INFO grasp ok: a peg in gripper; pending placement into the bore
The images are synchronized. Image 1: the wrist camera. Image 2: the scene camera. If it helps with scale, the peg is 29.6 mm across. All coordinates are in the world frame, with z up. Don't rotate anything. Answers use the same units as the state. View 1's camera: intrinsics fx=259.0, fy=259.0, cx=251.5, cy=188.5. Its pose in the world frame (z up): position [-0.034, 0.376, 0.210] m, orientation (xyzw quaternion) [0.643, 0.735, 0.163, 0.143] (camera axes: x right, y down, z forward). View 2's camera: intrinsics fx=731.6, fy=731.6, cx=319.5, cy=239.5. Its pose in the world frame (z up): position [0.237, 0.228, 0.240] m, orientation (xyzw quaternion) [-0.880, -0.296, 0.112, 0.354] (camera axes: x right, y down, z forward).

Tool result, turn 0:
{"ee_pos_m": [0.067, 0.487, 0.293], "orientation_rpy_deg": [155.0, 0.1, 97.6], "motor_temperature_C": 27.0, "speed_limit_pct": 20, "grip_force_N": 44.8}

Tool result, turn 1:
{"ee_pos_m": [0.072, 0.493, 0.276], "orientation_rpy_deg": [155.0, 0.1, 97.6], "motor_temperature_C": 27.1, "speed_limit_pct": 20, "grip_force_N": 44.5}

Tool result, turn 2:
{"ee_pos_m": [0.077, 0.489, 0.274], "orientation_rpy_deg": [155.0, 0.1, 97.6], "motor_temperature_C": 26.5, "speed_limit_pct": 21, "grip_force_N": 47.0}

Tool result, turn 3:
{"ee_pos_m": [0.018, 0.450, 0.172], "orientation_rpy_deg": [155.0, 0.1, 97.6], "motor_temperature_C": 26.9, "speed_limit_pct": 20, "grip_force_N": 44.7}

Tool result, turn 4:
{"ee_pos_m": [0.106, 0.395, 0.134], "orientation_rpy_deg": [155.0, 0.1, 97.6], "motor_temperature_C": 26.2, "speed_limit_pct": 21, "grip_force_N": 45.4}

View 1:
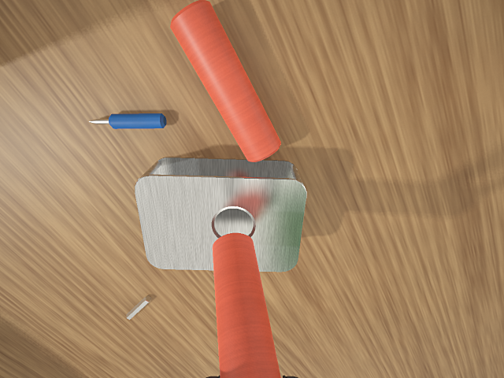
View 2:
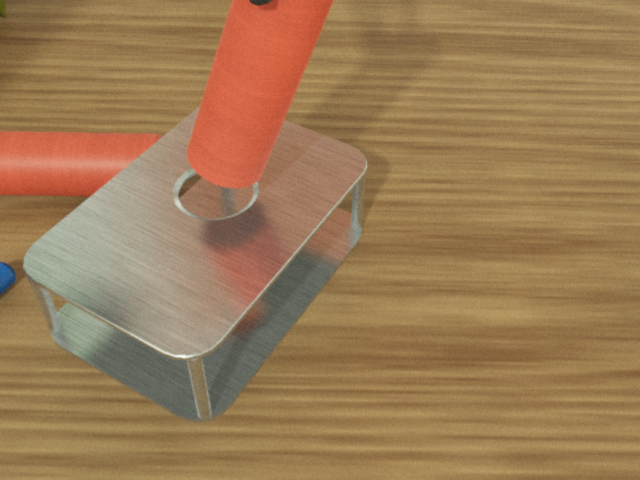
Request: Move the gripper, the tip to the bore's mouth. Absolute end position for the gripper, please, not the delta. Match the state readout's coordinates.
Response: [0.101, 0.394, 0.118]
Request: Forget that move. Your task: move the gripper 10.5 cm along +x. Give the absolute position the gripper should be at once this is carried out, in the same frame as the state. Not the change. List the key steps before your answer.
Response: Now at [0.106, 0.395, 0.134]
Move by [0.105, 0.000, 0.000]
x: 0.106 + 0.105 = 0.211
y: 0.395 + 0.000 = 0.395
z: 0.134 + 0.000 = 0.134
Answer: [0.211, 0.395, 0.134]
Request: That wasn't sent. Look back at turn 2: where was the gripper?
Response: [0.077, 0.489, 0.274]
